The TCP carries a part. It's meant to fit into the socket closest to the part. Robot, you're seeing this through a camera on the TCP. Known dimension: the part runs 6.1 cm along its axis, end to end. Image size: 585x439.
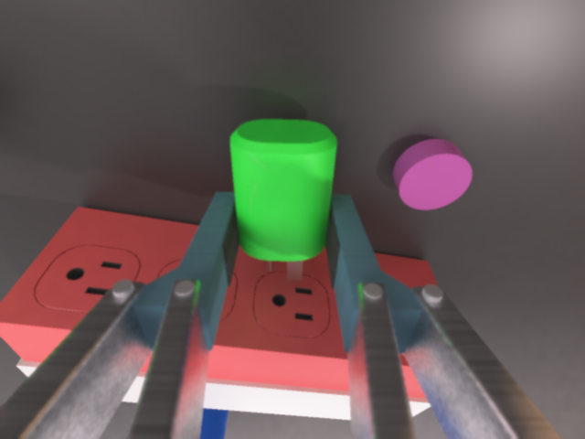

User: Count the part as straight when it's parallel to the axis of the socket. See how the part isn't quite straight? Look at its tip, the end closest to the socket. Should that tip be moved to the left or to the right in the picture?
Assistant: Left

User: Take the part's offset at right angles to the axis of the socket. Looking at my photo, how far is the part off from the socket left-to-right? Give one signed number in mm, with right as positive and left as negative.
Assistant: -9 mm

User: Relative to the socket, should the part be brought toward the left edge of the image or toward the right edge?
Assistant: It should be brought toward the right edge.

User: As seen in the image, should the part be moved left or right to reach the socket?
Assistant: Right

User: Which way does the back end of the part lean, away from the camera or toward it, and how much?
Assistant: Away from the camera, 6 degrees.

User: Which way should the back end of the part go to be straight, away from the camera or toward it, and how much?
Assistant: Toward the camera, 6 degrees.

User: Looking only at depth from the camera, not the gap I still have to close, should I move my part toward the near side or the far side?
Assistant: Toward the near side.

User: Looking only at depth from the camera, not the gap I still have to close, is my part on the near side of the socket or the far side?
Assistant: It's on the far side.
